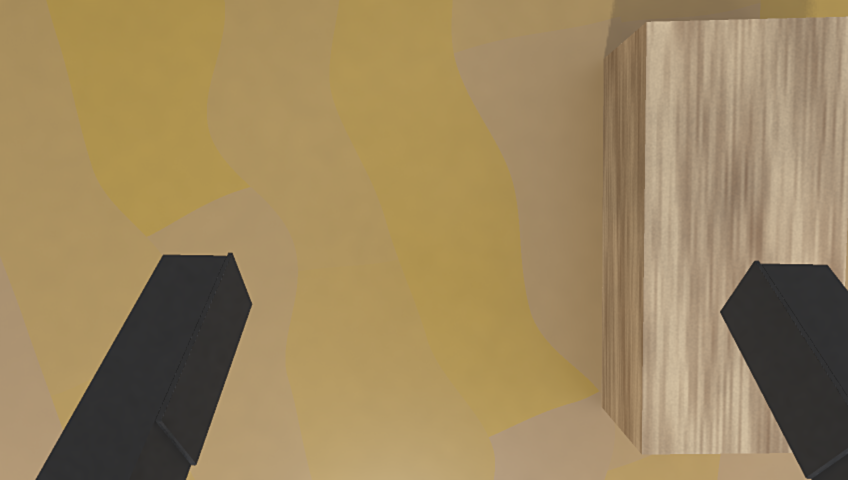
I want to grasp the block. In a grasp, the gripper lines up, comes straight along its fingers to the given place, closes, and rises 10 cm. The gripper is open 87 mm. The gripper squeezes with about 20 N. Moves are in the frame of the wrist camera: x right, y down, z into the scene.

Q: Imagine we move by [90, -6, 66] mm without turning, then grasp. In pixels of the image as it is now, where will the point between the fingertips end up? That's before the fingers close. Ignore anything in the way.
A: [747, 245]

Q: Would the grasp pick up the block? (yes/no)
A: yes

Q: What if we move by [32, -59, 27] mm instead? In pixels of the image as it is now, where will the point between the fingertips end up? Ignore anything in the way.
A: [610, 18]

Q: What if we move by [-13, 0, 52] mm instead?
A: [419, 267]

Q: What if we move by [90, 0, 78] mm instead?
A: [724, 262]

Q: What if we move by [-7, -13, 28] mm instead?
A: [441, 216]

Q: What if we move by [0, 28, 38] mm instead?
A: [468, 381]

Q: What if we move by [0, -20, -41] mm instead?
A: [543, 104]
